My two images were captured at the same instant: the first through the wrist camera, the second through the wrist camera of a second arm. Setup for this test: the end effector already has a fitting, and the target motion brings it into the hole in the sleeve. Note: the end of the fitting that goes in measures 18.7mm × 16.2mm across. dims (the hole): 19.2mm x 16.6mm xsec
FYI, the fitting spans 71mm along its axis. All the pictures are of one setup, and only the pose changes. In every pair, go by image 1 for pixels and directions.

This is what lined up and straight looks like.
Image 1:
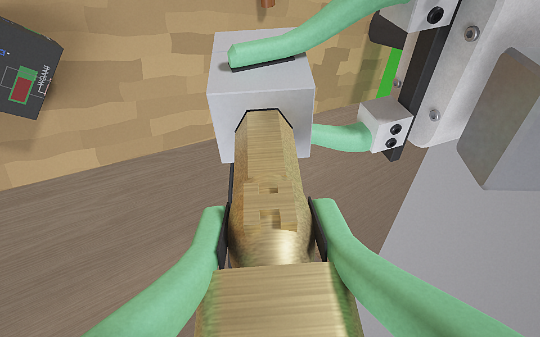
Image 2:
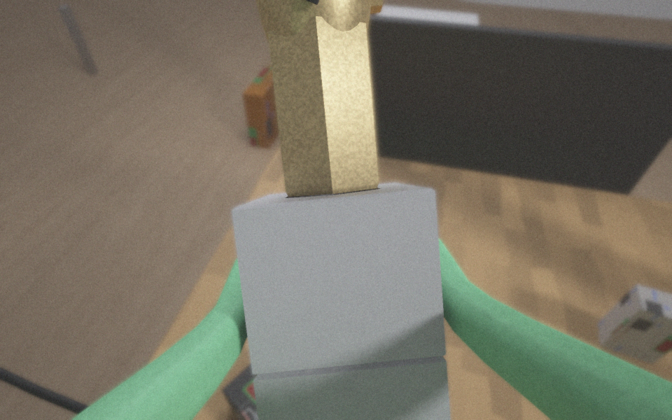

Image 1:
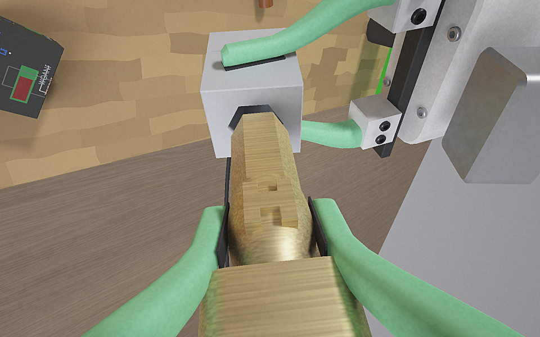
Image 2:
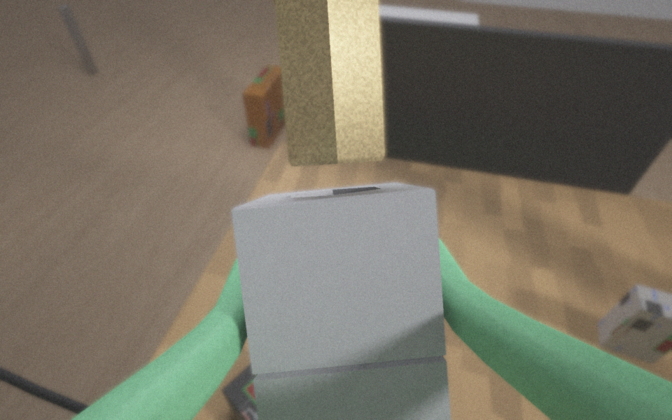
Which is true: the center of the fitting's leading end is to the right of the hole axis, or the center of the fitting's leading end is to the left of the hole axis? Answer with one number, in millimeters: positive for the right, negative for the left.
1.2
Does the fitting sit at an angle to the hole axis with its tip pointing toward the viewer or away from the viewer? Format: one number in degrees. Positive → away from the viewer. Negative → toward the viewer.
1.8
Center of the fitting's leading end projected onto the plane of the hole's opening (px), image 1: [258, 122]

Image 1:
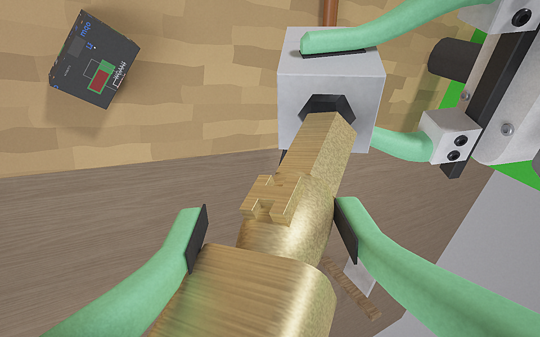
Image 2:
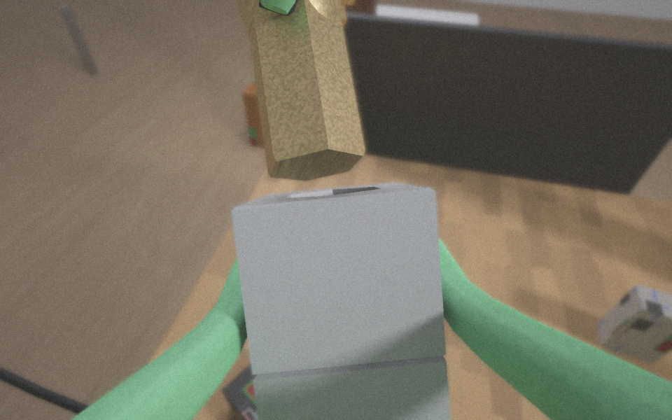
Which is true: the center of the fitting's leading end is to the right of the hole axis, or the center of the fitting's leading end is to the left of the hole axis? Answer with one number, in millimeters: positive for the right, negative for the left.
0.5
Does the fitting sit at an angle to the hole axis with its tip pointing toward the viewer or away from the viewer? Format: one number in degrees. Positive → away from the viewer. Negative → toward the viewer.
-1.9
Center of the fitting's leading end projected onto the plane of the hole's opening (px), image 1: [327, 124]

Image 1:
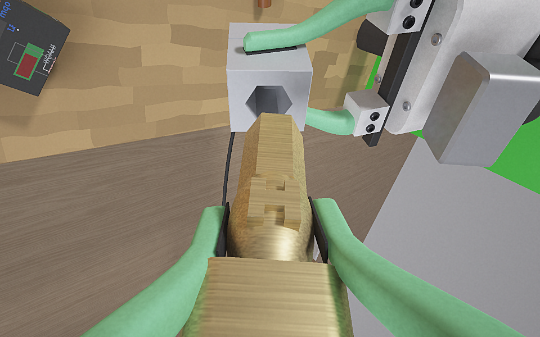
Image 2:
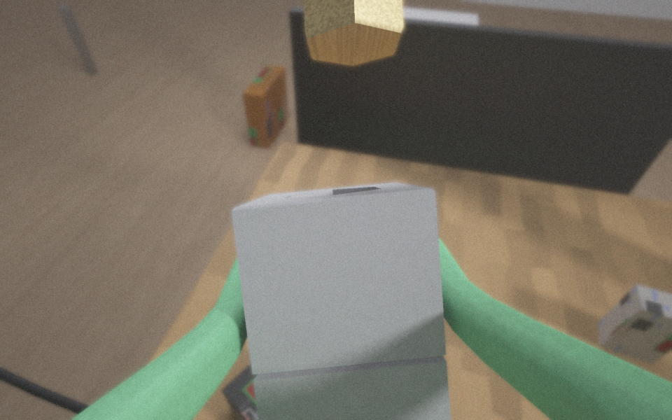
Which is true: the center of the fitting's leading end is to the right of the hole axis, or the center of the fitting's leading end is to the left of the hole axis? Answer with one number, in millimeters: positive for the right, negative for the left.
0.9
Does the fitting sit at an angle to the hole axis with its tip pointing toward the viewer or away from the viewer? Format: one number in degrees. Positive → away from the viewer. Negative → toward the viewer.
3.3
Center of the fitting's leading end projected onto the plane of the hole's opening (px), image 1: [269, 90]
